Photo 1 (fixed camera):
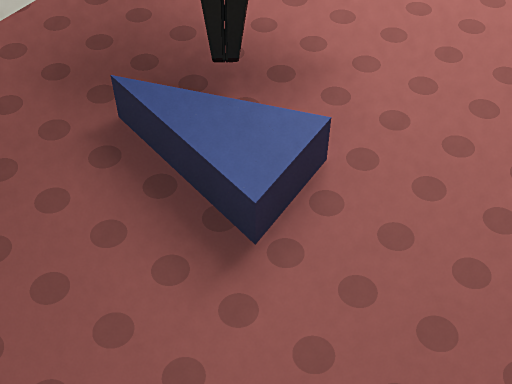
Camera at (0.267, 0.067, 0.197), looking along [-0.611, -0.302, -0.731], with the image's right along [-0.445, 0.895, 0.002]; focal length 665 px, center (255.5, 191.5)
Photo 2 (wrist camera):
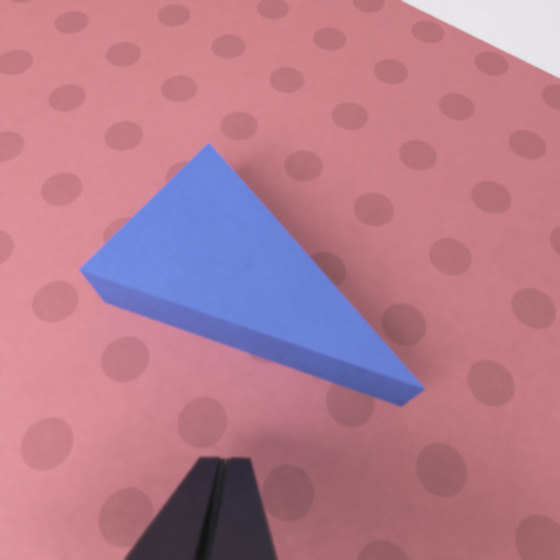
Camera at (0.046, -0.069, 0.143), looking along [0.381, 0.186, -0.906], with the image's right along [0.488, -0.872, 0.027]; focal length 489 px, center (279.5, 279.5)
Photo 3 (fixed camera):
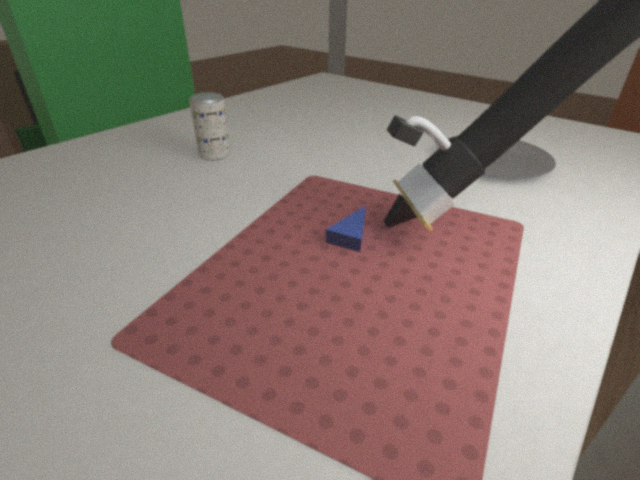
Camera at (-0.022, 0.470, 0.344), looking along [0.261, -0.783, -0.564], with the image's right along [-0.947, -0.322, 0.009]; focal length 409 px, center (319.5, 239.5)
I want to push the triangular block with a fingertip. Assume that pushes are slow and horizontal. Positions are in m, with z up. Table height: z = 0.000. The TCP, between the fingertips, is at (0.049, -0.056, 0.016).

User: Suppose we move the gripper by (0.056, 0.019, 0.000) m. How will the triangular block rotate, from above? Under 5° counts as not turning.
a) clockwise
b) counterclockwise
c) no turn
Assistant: b

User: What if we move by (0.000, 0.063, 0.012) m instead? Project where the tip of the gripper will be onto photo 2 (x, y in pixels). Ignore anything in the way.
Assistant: (2, 329)

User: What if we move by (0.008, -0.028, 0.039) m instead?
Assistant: (379, 494)

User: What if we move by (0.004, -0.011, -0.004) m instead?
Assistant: (272, 476)

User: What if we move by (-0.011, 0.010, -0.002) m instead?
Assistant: (167, 489)

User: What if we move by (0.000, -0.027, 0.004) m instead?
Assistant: (325, 529)
